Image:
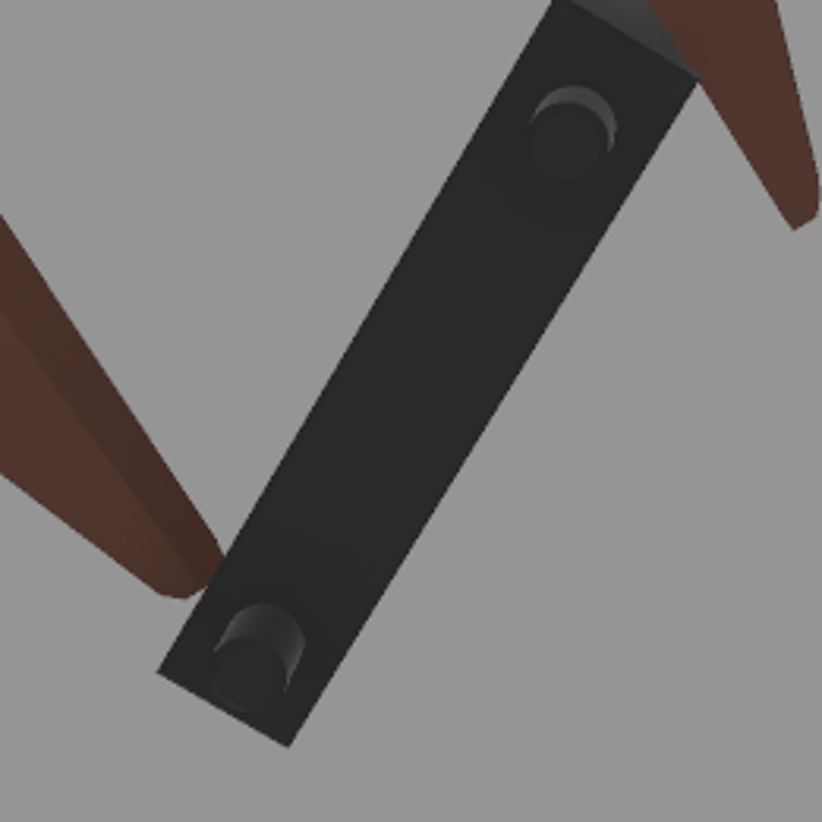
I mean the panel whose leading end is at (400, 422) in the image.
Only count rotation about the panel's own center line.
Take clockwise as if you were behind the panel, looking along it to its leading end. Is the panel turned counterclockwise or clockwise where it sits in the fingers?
Clockwise
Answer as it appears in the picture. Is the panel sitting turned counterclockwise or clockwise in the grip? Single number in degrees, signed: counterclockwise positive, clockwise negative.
26.5
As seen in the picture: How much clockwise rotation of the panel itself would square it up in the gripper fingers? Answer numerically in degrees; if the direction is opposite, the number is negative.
26.5
